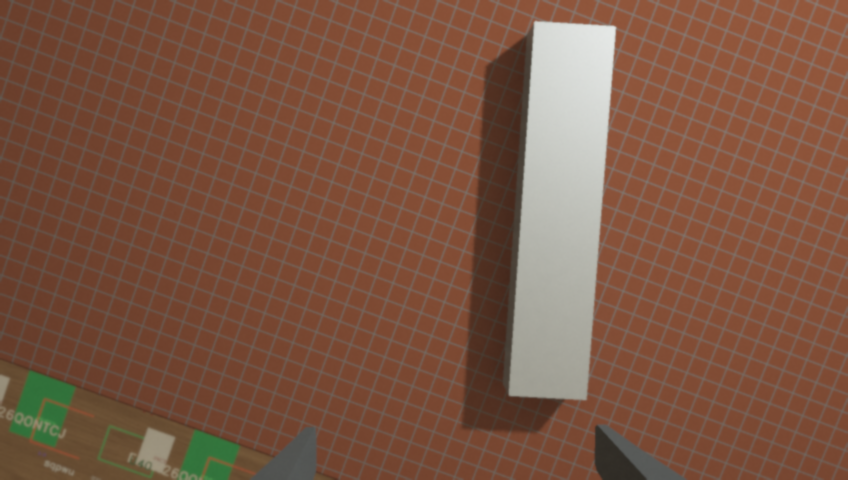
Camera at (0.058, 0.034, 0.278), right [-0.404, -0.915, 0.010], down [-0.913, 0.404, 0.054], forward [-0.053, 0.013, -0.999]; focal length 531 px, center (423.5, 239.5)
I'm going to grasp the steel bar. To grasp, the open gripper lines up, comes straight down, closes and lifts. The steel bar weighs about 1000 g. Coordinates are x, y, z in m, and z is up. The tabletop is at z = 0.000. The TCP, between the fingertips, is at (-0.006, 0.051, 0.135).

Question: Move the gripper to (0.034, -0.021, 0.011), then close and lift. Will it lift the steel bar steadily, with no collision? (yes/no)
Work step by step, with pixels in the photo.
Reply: Open fingertips: (461, 211) and (614, 210)
Their height above the table: 0.011 m
Way in: clear.
The fingers overlap it by 0.008 m from their tips.
Width at the pads: 0.039 m
Once gripped, the pads press on it head-on.
Weight: about 1000 g
Center of mass: (556, 214), 0.002 m horizontally from the middle of where it's gripped
The pads can hold that.
Answer: yes

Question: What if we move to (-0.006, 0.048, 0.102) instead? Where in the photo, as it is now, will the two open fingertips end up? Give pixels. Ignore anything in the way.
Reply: (341, 401) and (569, 399)

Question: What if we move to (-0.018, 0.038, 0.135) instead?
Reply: (375, 467) and (652, 464)

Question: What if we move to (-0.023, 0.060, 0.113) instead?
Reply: (324, 474) and (564, 472)

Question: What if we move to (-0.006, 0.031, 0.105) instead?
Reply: (388, 384) and (619, 383)
